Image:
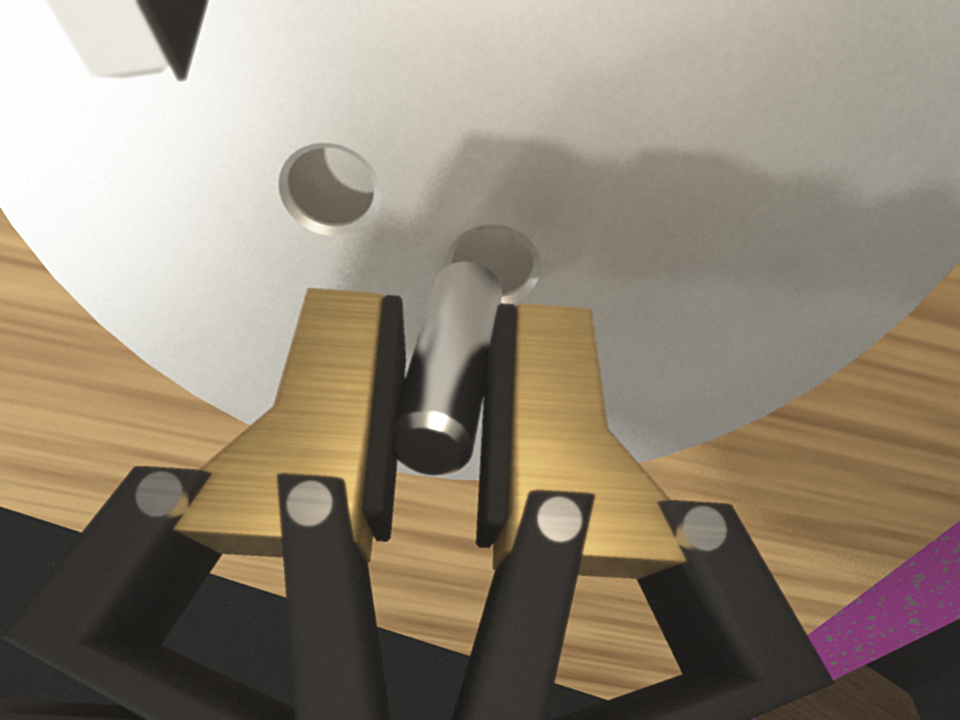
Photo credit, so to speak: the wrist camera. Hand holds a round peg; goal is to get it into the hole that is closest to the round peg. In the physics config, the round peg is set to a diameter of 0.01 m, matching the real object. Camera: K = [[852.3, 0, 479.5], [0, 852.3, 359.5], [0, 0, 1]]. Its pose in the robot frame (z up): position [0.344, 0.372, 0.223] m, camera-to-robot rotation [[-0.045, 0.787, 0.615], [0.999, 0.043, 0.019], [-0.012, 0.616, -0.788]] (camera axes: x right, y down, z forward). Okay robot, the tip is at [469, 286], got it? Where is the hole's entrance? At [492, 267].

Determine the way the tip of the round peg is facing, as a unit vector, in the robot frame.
[0.00, 0.11, -0.99]

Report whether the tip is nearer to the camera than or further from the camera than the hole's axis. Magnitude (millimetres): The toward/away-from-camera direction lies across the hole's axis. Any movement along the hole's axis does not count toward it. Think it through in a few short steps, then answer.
Tip at [469, 286], hole at [492, 267]
Gap along the axis ≈ 2.9 mm
Pushed straight in, it lands at [469, 275]
Its miss has a component of 9.2 px further from the camera
Scale that way ≈ 5.77 px/mm
Offset = 9.2 / 5.77 = 1.6 mm
Final answer: further, 1.6 mm

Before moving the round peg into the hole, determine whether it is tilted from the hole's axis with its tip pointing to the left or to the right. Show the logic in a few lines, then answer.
Tip at [469, 286]
30 mm back along its center line: [435, 424]
If it were straight, that would be at [463, 426]
The difference has a component of 28.4 px to the left
At about 8.49 px/mm, that's 28.4 / 8.49 = 3.3 mm
Its back end leans asin(3.3 / 30) = 6° that way, so its tip points to the right
Final answer: right

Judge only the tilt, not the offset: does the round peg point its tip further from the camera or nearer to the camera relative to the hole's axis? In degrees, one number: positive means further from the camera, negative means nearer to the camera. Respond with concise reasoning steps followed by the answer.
If it were straight, the round peg would be seen about 33° from end-on
It's seen about 34° from end-on
Its back end leans 34 - 33 = 1° further from the camera, so its tip points nearer to the camera
Final answer: -1

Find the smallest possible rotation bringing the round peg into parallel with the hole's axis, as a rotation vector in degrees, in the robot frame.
[-6, 0, 0]

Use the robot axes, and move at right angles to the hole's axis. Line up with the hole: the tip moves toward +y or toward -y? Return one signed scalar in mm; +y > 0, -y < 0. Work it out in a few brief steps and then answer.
Move to the right ≈ 3.4 mm, along [-0.03, 1.00, 0.00]
Move further from the camera ≈ -1.6 mm, along [1.00, 0.03, 0.00]
y: 3.4 × 1.0 + -1.6 × 0.03 = 3.4 mm
Final answer: 3.4

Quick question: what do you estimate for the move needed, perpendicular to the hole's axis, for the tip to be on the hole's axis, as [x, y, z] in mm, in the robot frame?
[-1.7, 3.3, 0.0]
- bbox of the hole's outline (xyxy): [451, 231, 533, 300]
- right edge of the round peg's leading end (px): [494, 288]
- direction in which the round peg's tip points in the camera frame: [0.12, -0.61, 0.78]
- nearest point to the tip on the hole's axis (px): [492, 277]
